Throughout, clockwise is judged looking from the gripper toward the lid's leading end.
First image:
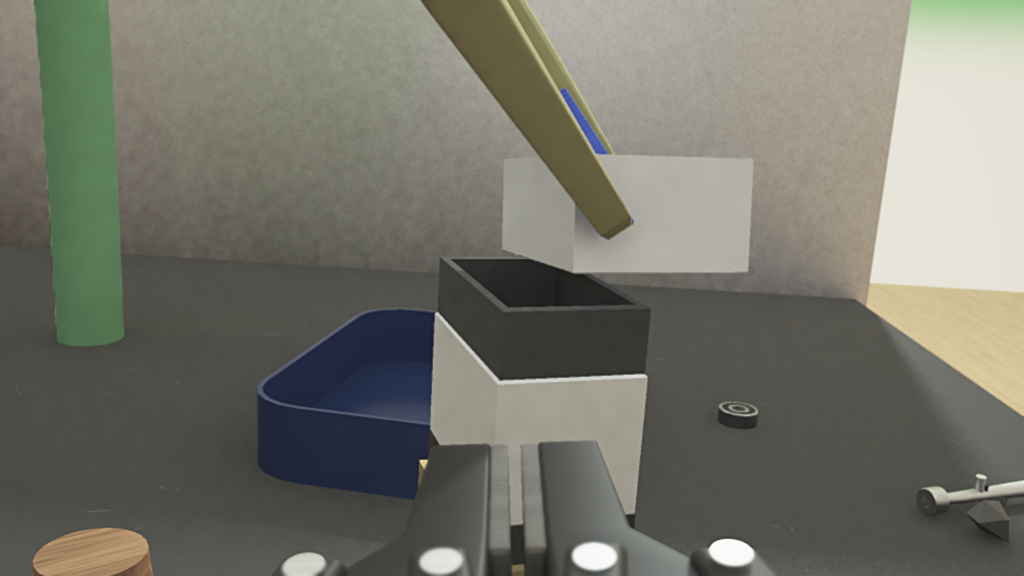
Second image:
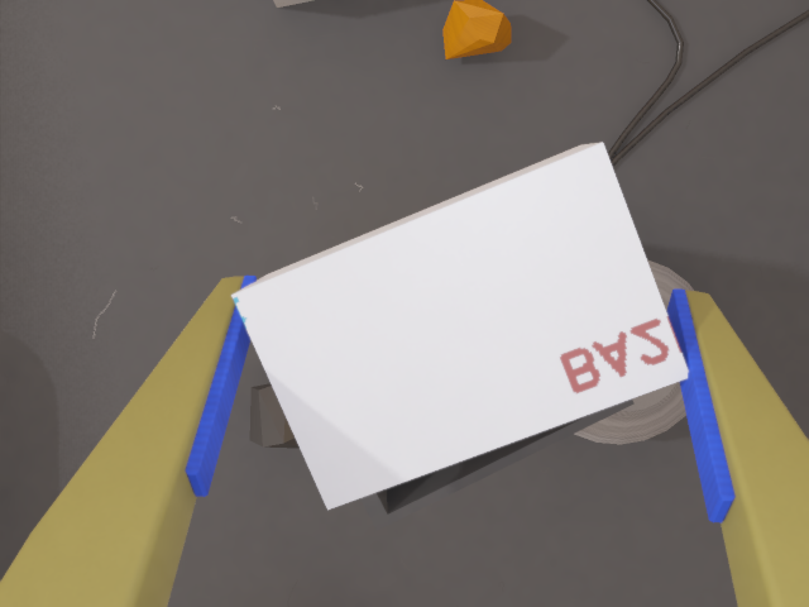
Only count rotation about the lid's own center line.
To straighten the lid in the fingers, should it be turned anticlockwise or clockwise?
clockwise
